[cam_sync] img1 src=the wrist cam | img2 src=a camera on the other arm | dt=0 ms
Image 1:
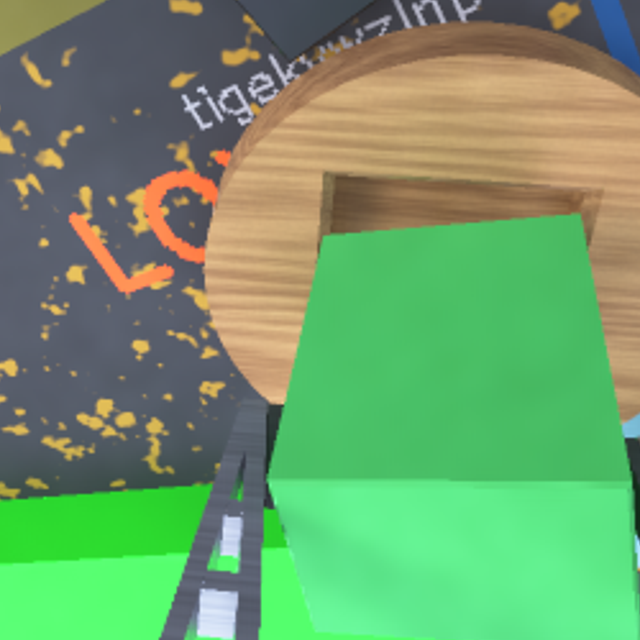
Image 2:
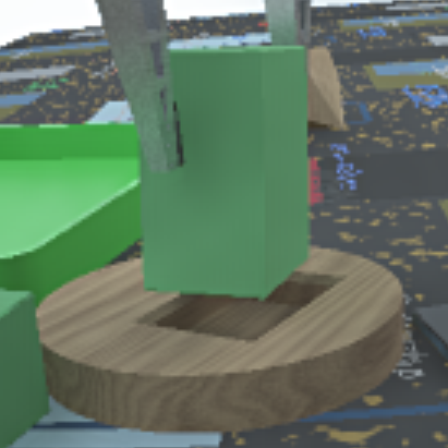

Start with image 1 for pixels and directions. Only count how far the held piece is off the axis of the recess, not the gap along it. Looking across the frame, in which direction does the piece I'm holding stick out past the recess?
To the right.

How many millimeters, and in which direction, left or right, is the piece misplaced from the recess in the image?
0.8 mm, right

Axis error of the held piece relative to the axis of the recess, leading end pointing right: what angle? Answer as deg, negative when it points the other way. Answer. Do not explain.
6

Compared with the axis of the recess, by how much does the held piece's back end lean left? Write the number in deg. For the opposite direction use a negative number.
6

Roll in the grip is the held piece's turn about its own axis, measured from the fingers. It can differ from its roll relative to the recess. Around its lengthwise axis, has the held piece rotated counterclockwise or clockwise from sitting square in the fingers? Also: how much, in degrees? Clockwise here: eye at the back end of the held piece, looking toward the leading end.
18° counterclockwise

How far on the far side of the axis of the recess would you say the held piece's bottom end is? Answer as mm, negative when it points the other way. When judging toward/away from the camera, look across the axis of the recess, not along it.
2.2

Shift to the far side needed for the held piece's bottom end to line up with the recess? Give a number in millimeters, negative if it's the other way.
-2.2

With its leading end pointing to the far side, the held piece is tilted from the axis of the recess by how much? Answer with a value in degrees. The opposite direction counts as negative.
2

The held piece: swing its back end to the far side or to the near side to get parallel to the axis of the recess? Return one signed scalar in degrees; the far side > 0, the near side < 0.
2

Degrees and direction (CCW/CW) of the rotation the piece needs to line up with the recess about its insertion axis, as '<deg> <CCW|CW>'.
15 CW
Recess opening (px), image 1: (447, 261)
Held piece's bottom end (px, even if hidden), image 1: (457, 294)
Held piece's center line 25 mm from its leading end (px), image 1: (456, 400)
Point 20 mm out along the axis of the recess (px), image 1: (459, 339)
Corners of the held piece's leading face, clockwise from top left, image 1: (327, 236), (576, 214), (588, 352), (357, 361)
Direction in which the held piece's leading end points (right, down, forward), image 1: [0.24, -0.51, 0.83]
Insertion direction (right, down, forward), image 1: [0.13, -0.52, 0.84]
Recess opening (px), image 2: (243, 299)
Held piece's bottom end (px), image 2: (231, 274)
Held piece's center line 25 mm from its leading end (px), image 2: (229, 169)
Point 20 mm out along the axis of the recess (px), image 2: (236, 218)
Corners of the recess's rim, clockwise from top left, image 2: (143, 320), (236, 267), (335, 278), (250, 337)
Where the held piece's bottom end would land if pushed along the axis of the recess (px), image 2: (233, 300)
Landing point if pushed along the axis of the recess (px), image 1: (454, 271)
